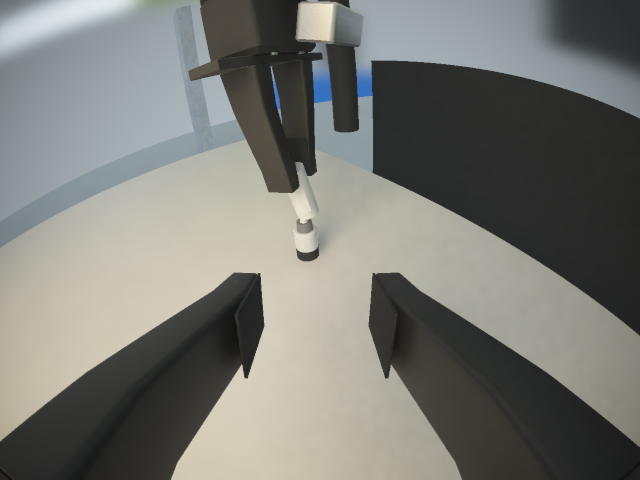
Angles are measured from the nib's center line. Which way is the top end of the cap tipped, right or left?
It's tipped left.
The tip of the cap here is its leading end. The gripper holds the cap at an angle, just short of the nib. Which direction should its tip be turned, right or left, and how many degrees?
Left, 12 degrees
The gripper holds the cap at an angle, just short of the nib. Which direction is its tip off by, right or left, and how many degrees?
Right, 12 degrees
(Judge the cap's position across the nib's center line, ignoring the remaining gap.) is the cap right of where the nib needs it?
yes
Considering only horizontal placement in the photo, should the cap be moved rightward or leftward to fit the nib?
It should be moved leftward.
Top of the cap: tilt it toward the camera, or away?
Away
